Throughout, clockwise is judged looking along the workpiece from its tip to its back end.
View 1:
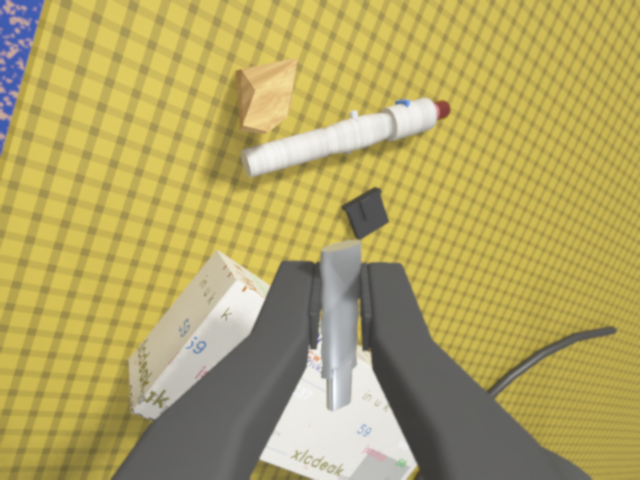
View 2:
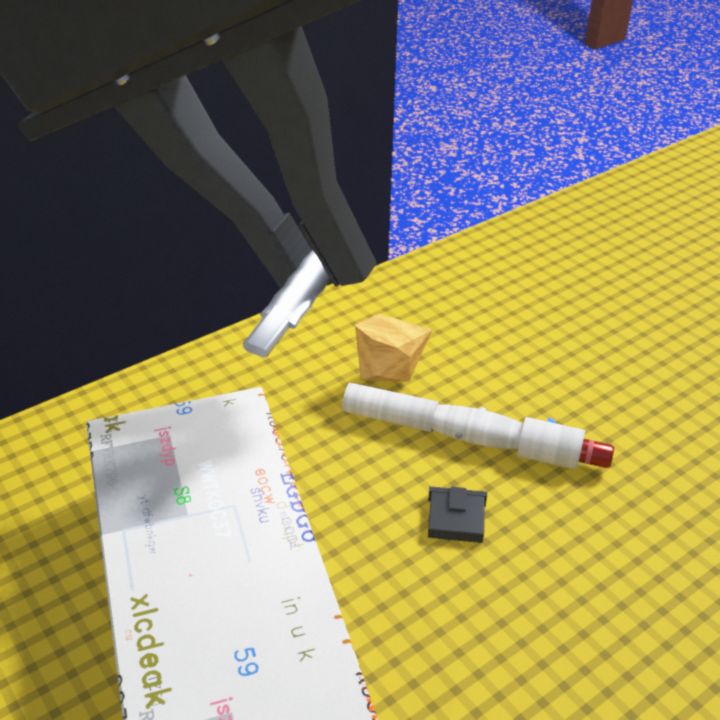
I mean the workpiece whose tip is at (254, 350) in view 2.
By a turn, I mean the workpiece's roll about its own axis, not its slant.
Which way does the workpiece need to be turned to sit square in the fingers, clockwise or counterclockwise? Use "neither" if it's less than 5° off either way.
counterclockwise
